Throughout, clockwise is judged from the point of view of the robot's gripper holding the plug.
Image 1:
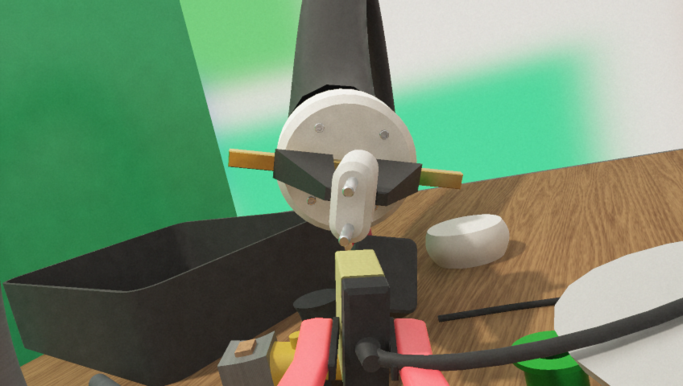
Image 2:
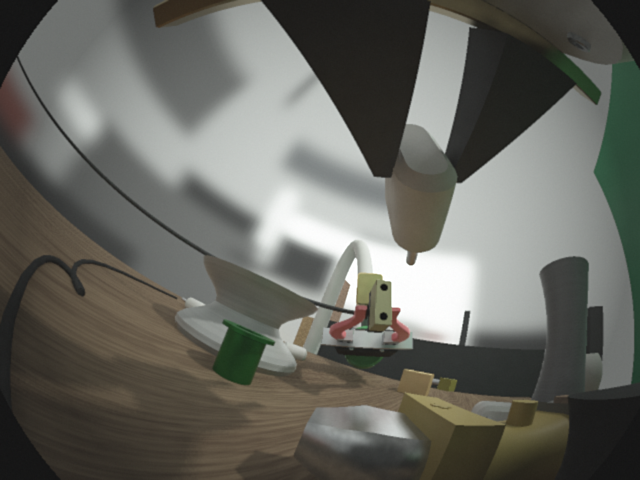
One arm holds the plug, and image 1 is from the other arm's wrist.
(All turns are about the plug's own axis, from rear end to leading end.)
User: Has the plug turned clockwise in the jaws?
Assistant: yes
